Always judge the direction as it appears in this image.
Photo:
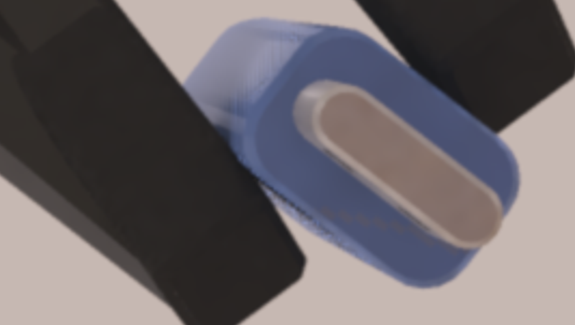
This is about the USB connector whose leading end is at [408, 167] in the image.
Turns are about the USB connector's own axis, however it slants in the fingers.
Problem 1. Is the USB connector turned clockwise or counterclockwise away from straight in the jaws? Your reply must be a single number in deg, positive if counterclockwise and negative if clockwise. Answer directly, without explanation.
16
